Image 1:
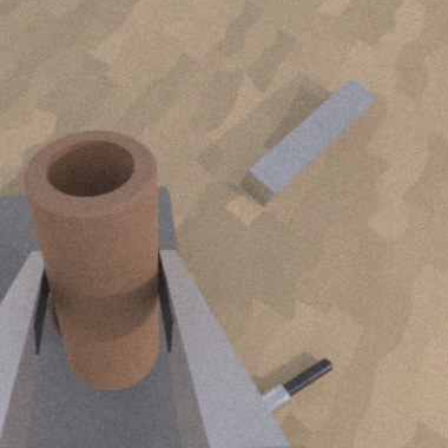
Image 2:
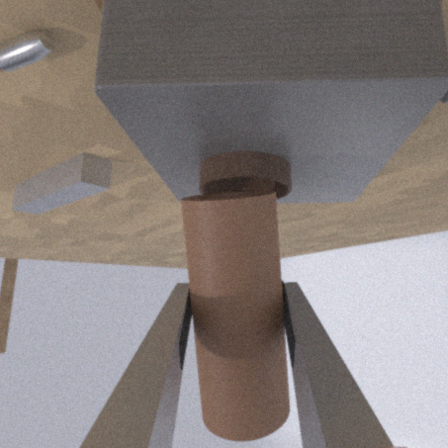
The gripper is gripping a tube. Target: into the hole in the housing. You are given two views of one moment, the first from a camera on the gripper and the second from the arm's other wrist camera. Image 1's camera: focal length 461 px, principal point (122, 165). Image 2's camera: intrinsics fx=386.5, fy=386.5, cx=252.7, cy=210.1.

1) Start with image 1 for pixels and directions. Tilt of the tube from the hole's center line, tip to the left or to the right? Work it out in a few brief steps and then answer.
Tip at (112, 343)
50 mm back along its center line: (103, 268)
If it were straight, that would be at (115, 320)
The difference has a component of 12.6 px to the left
At about 2.94 px/mm, that's 12.6 / 2.94 = 4.3 mm
Its rear end leans asin(4.3 / 50) = 5° that way, so its tip points to the right
=> Right
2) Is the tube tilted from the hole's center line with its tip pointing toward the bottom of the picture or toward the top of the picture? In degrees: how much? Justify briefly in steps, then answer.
Tip at (112, 343)
50 mm back along its center line: (103, 268)
If it were straight, that would be at (115, 320)
The difference has a component of 54.4 px toward the top of the picture
At about 2.96 px/mm, that's 54.4 / 2.96 = 18.4 mm
Its rear end leans asin(18.4 / 50) = 22° that way, so its tip points toward the bottom of the picture
=> Down, 22°
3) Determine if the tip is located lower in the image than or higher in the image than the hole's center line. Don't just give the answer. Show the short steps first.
Tip at (112, 343), hole at (95, 302)
Gap along the axis ≈ 7.5 mm
Pushed straight in, it lands at (112, 346)
Its miss has a component of 44.1 px toward the bottom of the picture
Scale that way ≈ 2.33 px/mm
Offset = 44.1 / 2.33 = 18.9 mm
=> Lower
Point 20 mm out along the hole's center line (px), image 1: (95, 291)
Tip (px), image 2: (228, 195)
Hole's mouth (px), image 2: (245, 191)
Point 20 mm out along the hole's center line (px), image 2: (245, 233)
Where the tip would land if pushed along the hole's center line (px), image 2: (228, 177)
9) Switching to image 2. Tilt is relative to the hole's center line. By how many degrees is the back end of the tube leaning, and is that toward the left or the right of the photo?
5°, toward the right.
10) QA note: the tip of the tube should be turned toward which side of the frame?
Right
